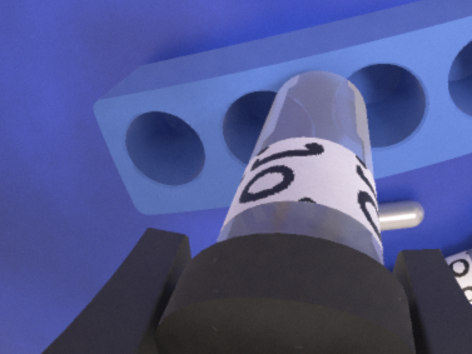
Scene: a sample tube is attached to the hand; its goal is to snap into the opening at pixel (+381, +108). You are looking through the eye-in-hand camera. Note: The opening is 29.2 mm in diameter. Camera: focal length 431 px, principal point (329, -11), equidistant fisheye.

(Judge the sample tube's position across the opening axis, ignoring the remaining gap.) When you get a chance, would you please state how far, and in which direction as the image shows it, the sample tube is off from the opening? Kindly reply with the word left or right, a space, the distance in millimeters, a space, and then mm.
left 18.7 mm
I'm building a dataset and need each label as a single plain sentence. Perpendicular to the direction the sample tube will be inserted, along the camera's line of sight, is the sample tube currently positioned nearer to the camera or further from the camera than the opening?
It is positioned nearer to the camera.
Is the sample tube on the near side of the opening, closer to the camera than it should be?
Yes
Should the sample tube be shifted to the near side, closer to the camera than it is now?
No
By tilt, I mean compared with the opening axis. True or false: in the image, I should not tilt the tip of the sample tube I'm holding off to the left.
False
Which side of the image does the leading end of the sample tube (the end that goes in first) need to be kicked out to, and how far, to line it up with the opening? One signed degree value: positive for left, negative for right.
3°
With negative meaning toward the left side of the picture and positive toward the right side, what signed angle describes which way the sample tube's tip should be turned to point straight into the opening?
-3°
